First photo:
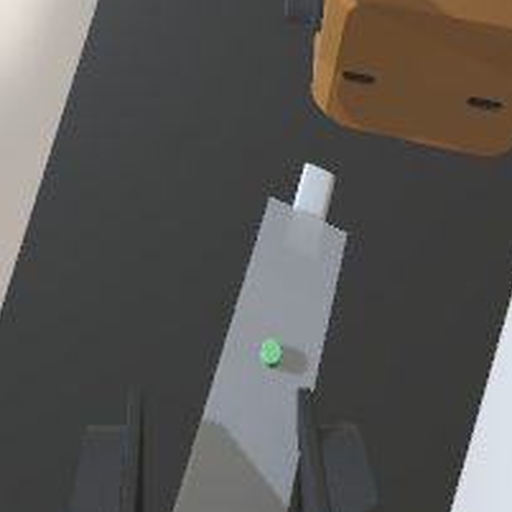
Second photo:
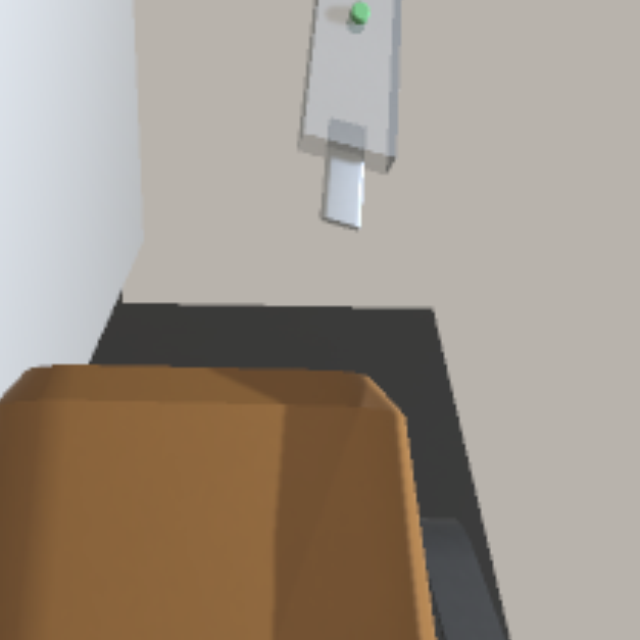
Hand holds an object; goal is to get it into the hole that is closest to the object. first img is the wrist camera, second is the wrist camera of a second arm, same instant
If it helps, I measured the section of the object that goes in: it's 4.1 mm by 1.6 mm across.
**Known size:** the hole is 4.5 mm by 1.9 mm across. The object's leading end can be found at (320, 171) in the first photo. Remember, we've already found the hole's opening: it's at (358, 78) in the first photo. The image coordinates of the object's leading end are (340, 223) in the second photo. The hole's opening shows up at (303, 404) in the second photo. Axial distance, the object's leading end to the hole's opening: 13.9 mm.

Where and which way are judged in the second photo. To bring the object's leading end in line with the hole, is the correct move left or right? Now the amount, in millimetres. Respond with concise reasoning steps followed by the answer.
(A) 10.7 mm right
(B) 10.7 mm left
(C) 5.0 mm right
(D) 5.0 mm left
Leading end at (340, 223), hole at (303, 404)
Gap along the axis ≈ 13.9 mm
Pushed straight in, it lands at (359, 405)
Its miss has a component of 56.0 px right
Scale that way ≈ 11.09 px/mm
Offset = 56.0 / 11.09 = 5.0 mm
Final answer: D
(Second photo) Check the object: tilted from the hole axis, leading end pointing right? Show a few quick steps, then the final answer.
Leading end at (340, 223)
20 mm back along its center line: (354, 33)
If it were straight, that would be at (318, 27)
The difference has a component of 35.2 px right
At about 8.36 px/mm, that's 35.2 / 8.36 = 4.2 mm
Its tail end leans asin(4.2 / 20) = 12° that way, so its leading end points left
Final answer: no
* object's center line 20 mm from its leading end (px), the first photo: (272, 353)
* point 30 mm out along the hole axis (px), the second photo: (278, 61)
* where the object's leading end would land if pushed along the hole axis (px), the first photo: (324, 70)
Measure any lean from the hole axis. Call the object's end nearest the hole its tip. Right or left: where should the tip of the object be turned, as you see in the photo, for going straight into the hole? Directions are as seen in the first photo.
left
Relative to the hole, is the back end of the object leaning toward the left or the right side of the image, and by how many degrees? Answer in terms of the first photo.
Toward the left side, 12 degrees
